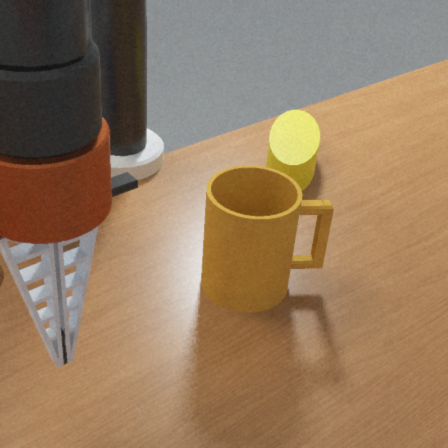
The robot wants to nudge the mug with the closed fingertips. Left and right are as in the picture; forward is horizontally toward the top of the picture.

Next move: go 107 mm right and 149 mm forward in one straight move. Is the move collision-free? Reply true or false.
false
